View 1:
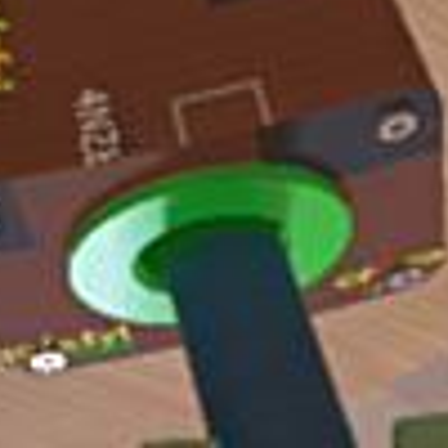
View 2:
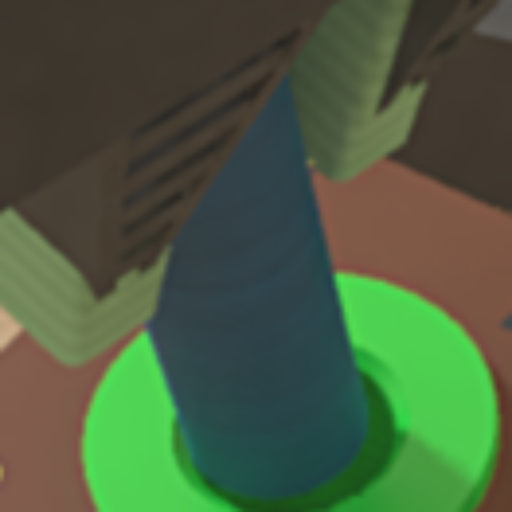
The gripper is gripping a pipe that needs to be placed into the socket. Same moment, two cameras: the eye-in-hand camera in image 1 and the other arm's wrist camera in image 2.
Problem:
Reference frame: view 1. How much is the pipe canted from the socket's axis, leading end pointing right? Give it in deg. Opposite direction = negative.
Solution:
-1

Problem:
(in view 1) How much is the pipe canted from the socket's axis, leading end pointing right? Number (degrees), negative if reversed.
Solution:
-1

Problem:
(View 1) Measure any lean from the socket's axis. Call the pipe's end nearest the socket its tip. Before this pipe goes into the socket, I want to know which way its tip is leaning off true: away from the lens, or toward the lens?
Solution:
Away from the lens

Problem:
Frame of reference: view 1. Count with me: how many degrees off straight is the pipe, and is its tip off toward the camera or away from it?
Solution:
2 degrees, away from the camera.

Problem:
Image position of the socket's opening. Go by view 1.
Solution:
[212, 257]

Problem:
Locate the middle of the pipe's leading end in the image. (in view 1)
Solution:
[225, 264]

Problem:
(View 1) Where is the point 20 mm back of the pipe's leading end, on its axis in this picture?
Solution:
[271, 409]

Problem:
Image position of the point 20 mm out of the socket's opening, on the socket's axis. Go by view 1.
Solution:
[252, 404]

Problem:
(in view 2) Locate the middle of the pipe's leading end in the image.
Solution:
[277, 423]

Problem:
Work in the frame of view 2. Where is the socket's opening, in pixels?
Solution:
[291, 424]

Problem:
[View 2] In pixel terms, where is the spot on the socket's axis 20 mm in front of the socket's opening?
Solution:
[238, 243]

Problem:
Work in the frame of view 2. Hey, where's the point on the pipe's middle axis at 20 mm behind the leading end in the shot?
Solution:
[225, 248]

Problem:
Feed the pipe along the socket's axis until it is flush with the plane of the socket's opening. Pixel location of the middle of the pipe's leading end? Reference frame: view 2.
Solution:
[280, 435]

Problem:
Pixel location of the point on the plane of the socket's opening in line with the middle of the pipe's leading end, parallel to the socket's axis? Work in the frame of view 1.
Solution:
[223, 255]

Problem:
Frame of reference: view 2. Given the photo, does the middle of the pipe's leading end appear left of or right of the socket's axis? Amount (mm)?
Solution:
left, 1 mm

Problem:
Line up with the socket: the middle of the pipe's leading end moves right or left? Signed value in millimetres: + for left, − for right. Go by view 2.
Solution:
-1
